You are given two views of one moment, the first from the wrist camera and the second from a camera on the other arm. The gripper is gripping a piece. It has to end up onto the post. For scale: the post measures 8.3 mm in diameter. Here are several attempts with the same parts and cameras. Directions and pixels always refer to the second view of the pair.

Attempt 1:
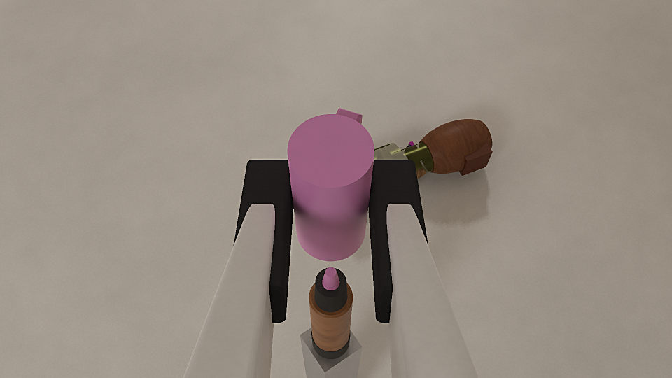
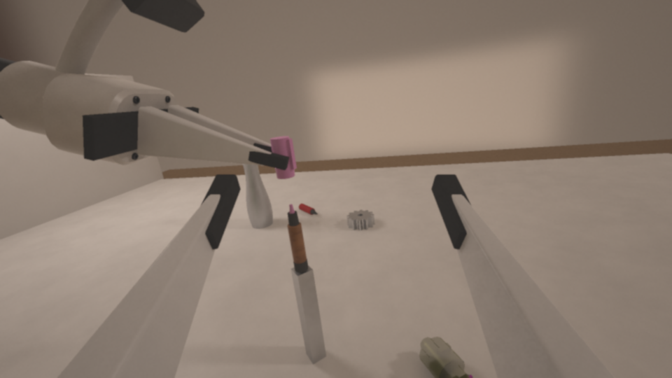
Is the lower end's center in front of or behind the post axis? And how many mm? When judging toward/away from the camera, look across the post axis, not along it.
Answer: 0 mm
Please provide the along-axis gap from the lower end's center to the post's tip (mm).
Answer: 22 mm

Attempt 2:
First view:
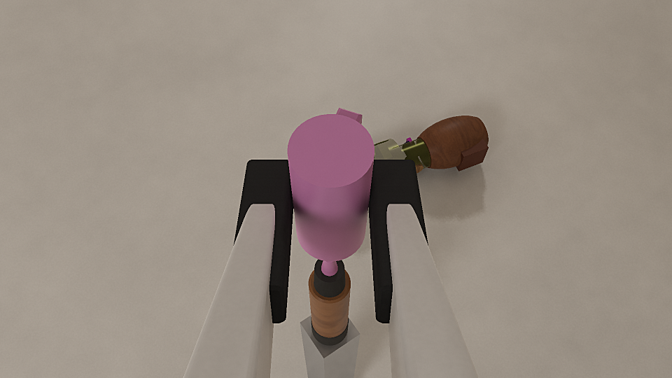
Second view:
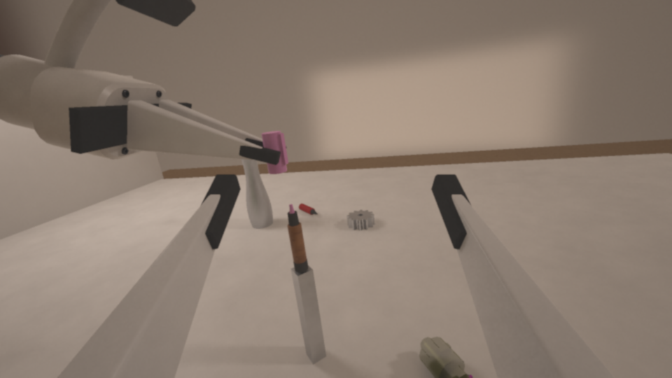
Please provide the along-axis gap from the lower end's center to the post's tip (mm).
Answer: 27 mm

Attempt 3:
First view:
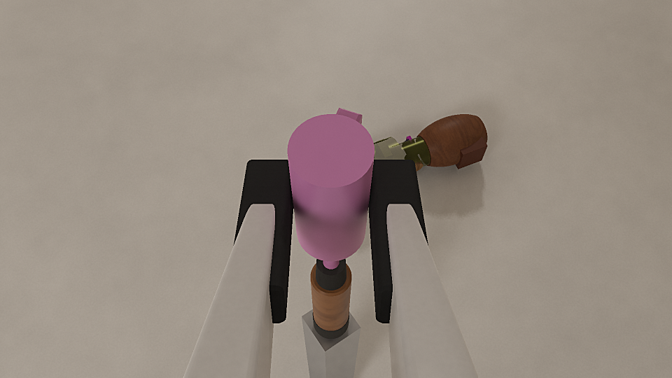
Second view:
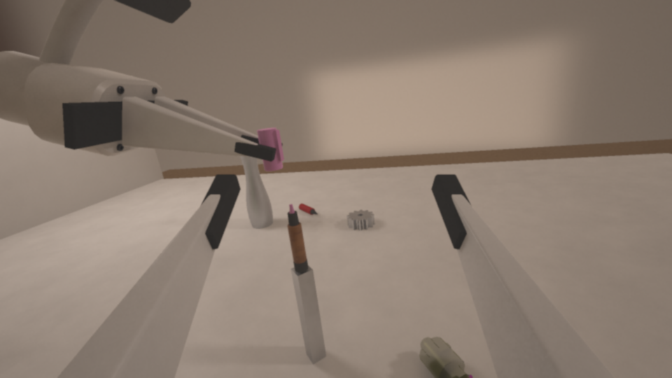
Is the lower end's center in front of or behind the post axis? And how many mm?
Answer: behind, 2 mm
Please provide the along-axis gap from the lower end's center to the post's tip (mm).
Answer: 29 mm
